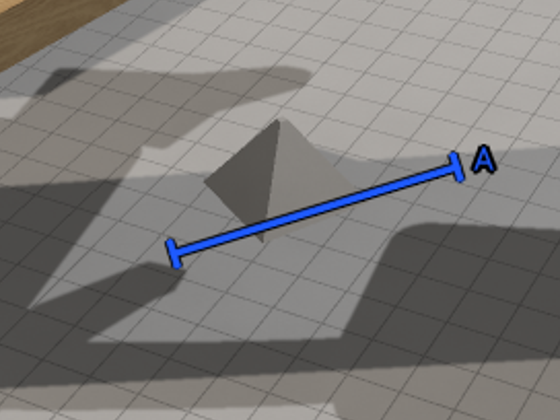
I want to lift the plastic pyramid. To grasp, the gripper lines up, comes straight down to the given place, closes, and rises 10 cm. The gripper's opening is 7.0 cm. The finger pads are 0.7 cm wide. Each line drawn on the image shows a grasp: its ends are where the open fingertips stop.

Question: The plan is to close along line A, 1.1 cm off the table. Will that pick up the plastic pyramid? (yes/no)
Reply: no
